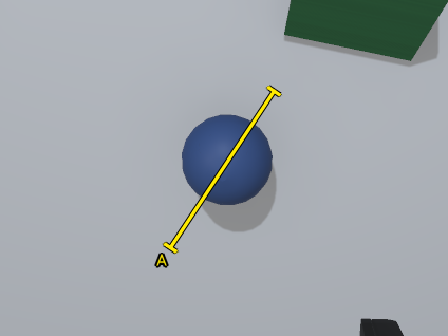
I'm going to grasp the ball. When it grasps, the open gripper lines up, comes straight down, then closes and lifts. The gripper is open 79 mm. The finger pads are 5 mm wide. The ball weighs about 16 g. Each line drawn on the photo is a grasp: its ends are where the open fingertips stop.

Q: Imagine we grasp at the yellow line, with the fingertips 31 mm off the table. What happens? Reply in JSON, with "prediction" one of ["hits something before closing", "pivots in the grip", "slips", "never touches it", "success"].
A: {"prediction": "slips"}
